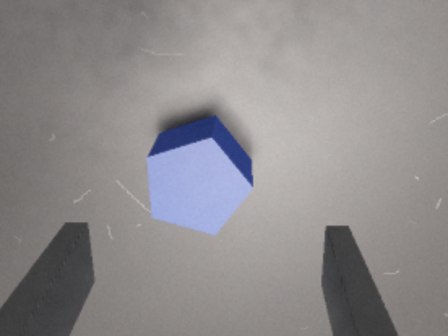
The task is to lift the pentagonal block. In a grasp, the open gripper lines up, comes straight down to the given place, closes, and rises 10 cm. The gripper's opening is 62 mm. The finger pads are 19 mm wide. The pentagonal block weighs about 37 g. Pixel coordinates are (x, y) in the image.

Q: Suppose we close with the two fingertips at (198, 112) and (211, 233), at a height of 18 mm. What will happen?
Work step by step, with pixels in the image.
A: Way in: clear.
The fingers overlap it by 10 mm from their tips.
Width at the pads: 47 mm
Once gripped, the pads press on it head-on.
Weight: about 37 g
Center of mass: (198, 173), 4 mm horizontally from the middle of where it's gripped
The pads can hold that.
Answer: It's held firmly, and lifts cleanly.
